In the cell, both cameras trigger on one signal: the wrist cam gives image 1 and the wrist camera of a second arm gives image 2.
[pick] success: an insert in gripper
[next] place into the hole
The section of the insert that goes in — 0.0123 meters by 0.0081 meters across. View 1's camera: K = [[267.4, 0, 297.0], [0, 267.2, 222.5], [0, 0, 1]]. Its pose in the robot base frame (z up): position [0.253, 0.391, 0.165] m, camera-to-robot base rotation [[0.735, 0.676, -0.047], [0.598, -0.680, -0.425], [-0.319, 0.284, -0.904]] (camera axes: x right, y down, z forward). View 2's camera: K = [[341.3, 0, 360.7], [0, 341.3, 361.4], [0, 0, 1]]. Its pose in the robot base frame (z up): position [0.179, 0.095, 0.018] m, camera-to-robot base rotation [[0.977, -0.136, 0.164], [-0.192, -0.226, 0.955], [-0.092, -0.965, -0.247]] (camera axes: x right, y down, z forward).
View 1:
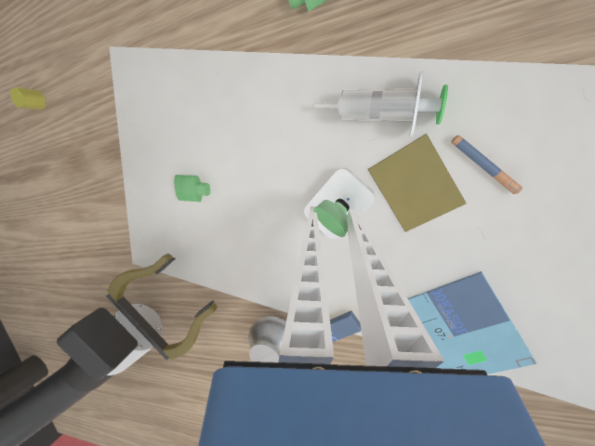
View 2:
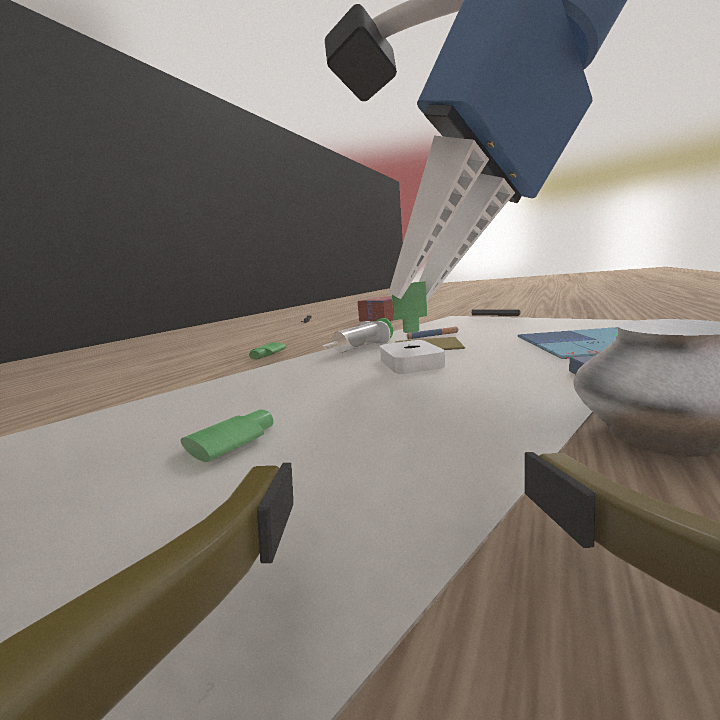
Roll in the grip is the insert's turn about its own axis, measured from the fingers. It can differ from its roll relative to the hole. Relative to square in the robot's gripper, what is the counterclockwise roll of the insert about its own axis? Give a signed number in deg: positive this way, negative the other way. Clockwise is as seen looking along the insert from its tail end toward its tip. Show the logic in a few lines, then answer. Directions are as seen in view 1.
Across its tip, its midline runs from [333, 203] to [345, 214]
Square in the fingers, that would run from [331, 207] to [347, 210]
So it's rolled about 34° clockwise
Answer: -34
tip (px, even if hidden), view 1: [339, 209]
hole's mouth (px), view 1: [342, 205]
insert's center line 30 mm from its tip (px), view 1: [331, 220]
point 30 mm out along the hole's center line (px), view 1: [334, 215]
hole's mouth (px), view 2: [412, 346]
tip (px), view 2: [411, 331]
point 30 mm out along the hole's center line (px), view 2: [409, 306]
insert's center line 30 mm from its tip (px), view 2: [408, 290]
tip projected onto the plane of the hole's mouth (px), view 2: [412, 346]
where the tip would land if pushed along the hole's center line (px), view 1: [342, 205]
